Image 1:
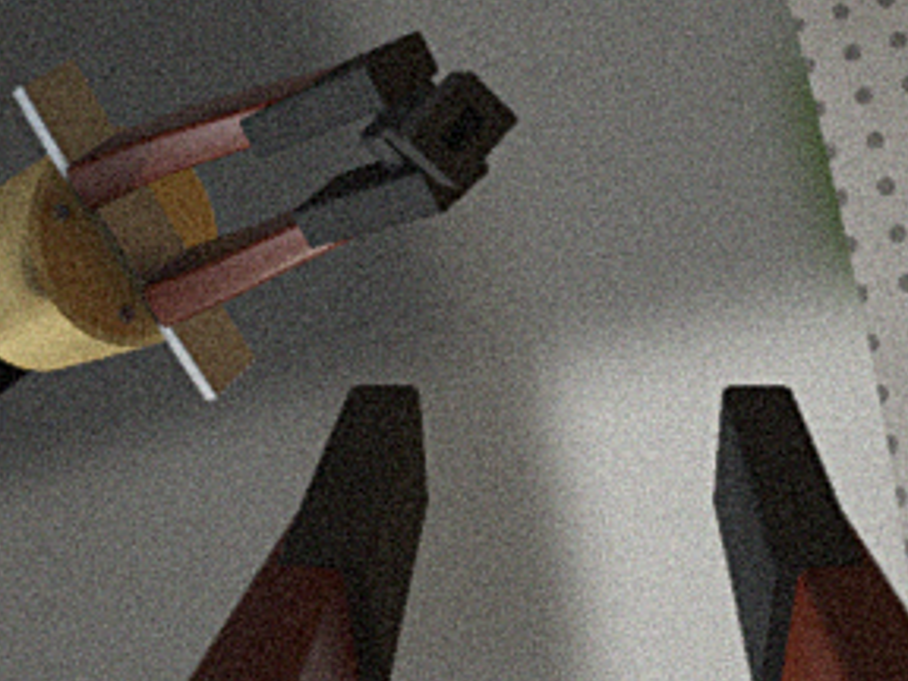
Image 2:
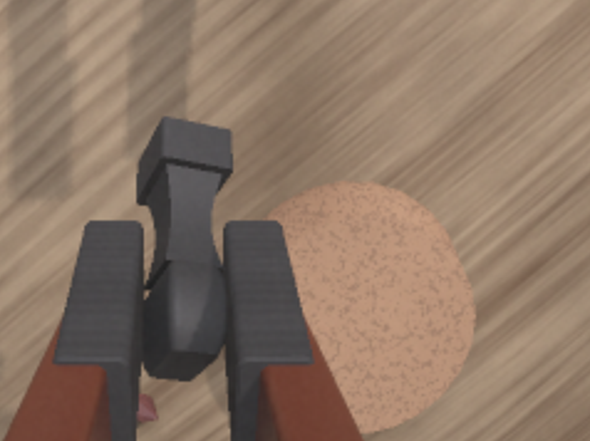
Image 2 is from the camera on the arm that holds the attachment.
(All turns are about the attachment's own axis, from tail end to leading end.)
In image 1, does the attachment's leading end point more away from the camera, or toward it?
toward

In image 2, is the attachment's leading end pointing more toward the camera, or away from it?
away

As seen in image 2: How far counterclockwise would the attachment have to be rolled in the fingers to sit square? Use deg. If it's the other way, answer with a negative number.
19
